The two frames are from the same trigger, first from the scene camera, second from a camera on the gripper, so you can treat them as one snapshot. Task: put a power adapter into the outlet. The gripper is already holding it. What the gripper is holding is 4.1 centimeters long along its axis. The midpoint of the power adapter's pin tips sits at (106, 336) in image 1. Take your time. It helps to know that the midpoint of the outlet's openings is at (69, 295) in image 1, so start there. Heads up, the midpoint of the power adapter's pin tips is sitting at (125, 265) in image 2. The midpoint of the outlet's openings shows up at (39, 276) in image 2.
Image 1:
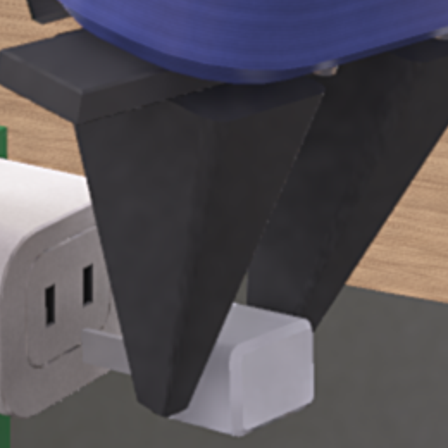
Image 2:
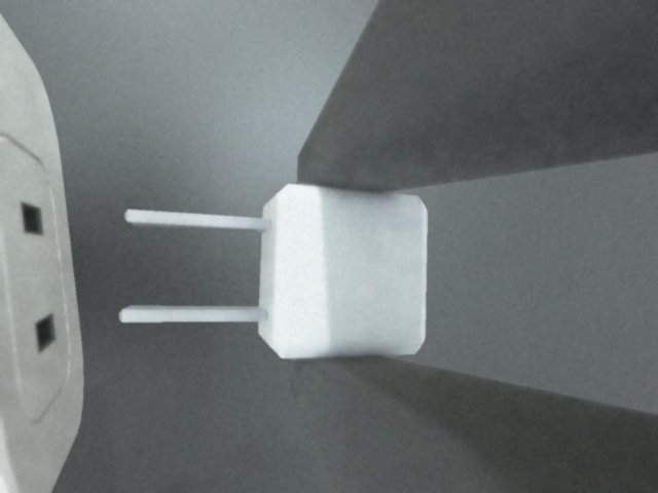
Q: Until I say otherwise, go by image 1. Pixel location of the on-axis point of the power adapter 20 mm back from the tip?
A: (187, 356)
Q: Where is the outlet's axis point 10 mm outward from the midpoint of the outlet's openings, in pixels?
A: (113, 306)
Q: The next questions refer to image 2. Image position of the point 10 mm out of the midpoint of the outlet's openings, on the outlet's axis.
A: (136, 265)
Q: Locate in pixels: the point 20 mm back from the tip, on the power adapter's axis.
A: (274, 269)
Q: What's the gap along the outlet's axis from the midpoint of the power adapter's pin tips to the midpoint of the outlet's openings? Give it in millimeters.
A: 8 mm
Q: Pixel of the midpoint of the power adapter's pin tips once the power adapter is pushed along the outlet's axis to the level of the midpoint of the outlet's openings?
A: (52, 273)
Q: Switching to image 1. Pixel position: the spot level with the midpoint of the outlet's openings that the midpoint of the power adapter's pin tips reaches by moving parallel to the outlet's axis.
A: (69, 326)
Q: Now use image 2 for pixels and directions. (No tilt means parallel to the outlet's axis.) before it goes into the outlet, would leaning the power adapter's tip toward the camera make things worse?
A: no
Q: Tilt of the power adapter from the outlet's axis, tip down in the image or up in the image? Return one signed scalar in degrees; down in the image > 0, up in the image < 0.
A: -8.4
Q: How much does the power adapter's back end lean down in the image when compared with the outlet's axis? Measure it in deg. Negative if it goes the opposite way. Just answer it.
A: +8.4
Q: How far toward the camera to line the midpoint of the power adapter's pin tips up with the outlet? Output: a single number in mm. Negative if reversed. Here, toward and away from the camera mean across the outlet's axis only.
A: +6
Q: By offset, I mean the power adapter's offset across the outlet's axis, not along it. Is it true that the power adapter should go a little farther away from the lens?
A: No
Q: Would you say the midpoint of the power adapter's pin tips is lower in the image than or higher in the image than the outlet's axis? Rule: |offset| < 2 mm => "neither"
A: neither
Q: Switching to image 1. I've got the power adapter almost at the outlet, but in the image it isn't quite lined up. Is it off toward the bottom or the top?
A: bottom
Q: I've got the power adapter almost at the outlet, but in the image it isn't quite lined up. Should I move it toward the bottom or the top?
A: top
